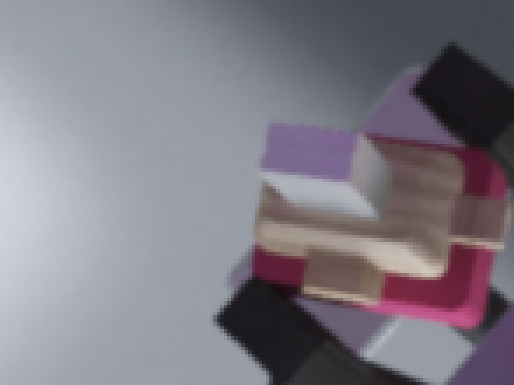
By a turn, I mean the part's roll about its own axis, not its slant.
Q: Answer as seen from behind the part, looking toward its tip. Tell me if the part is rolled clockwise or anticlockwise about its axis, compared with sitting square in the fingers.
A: Clockwise
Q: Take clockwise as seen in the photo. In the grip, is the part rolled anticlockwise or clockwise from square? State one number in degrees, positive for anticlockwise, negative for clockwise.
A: 30.5
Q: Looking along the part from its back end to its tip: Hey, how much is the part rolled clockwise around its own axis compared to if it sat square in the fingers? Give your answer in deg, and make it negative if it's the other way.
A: 30.5
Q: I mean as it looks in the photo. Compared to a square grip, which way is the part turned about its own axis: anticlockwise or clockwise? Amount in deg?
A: 30.5 degrees anticlockwise
